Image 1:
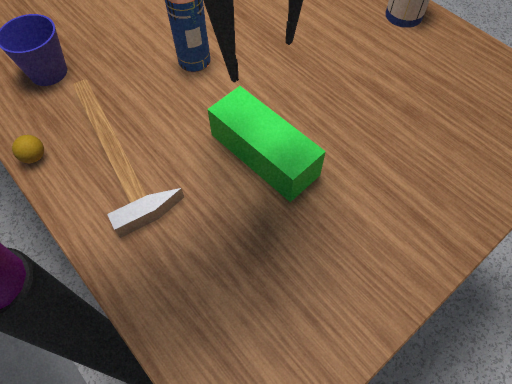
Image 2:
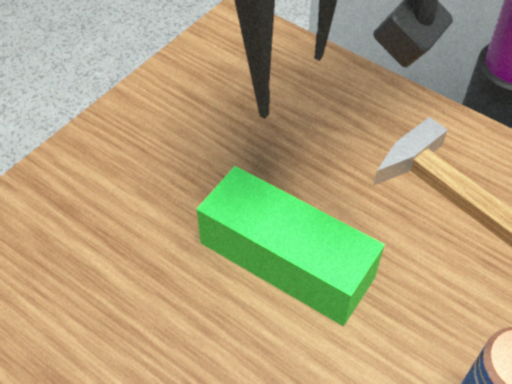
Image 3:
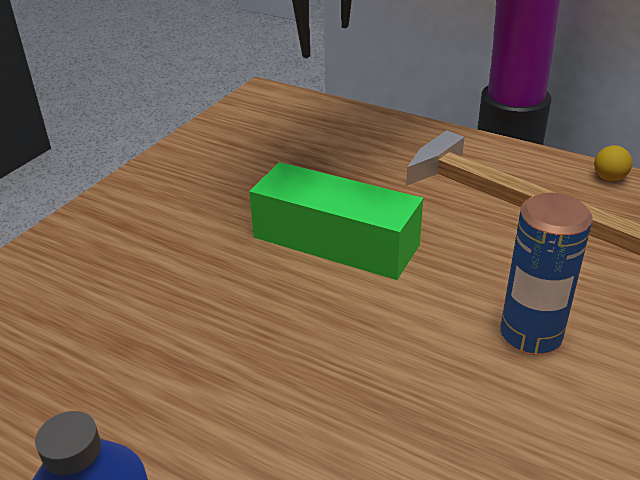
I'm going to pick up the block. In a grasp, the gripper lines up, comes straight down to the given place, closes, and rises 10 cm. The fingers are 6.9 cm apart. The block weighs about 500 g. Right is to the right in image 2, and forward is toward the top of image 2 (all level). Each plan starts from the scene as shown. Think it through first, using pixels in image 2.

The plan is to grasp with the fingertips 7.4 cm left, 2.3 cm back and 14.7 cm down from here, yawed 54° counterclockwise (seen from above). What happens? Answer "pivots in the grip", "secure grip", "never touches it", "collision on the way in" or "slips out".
Open fingertips: (193, 193) and (215, 253)
Their height above the table: 5.5 cm
Way in: clear.
The fingers overlap it by 0.2 cm from their tips.
They meet a corner or a slope.
That's too steep for friction to hold.
Answer: slips out

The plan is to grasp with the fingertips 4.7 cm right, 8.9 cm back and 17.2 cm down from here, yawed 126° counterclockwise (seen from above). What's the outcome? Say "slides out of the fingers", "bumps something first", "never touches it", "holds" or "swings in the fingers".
Open fingertips: (300, 303) and (380, 302)
Their height above the table: 3.0 cm
Way in: clear.
The fingers overlap it by 2.7 cm from their tips.
They meet a corner or a slope.
That's too steep for friction to hold.
Answer: slides out of the fingers
